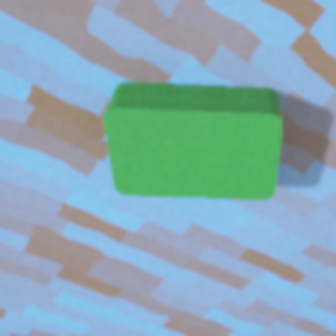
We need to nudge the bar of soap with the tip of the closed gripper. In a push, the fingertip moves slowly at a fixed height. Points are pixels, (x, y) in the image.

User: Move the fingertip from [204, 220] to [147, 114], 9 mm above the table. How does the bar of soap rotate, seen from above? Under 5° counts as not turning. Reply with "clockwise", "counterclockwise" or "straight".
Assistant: clockwise

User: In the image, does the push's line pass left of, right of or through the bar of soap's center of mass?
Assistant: Left of it

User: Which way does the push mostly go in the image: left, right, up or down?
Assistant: up
